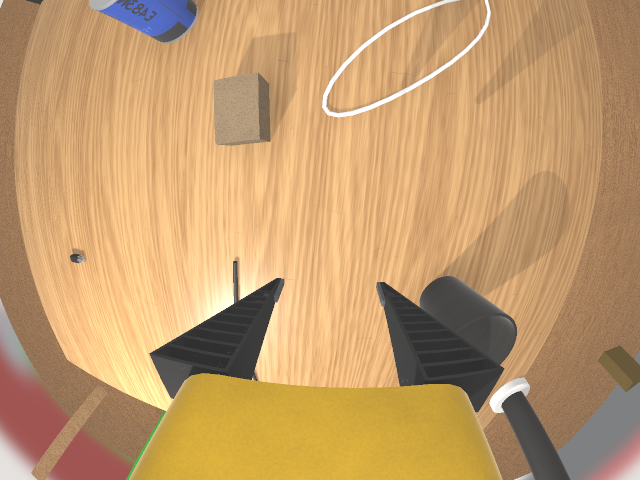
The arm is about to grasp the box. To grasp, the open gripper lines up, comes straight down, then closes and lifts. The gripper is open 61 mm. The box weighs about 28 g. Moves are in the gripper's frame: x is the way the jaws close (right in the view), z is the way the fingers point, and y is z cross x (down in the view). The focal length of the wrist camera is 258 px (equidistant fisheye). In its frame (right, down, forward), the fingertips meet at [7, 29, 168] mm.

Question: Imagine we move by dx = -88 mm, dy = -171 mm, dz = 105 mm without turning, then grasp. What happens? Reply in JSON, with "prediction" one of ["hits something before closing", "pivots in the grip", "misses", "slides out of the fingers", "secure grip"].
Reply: {"prediction": "misses"}

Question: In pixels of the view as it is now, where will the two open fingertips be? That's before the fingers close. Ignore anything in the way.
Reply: [222, 77] and [278, 71]

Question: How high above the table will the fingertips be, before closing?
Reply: 9 mm
